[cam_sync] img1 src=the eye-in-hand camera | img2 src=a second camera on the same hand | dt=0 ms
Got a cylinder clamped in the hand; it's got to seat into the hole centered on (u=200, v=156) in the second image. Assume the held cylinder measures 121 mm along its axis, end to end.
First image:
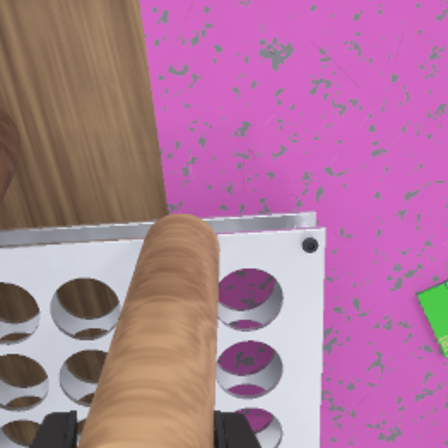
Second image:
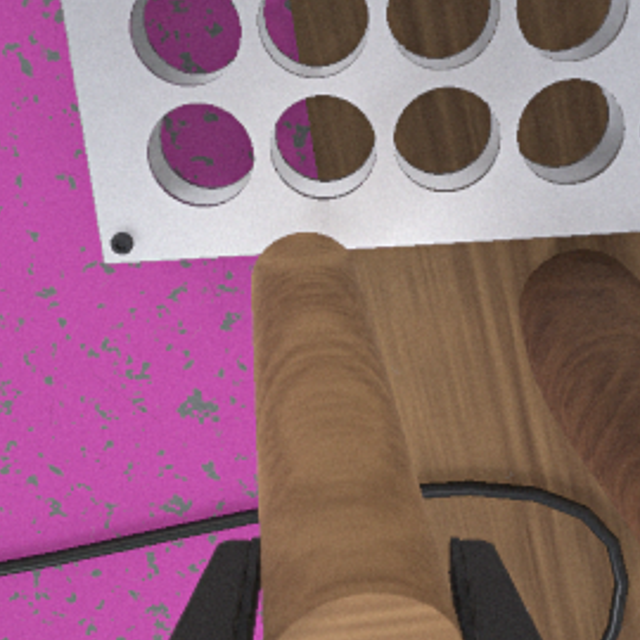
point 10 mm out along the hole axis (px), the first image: [251, 313]
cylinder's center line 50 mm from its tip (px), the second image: [321, 389]
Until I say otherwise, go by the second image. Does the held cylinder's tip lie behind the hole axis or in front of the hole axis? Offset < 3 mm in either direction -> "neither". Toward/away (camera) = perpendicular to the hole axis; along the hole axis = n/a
behind
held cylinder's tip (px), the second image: [305, 282]
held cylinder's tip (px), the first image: [181, 250]
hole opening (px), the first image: [247, 300]
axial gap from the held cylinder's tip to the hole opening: 15.3 mm
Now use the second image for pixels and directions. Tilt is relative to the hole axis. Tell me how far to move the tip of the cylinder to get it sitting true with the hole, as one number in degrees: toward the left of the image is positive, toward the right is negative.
-6.6°
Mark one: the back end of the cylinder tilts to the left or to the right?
right
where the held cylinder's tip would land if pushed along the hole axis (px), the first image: [179, 232]
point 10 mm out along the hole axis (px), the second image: [194, 166]
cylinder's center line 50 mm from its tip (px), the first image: [169, 318]
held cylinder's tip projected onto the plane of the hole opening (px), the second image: [308, 259]
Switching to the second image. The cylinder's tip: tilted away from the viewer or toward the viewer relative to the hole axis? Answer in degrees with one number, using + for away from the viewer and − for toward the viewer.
-0.2
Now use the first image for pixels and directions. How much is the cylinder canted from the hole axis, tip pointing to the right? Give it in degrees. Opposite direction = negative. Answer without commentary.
5.5
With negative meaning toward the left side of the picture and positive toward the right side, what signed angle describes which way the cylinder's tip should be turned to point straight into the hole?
-5.5°
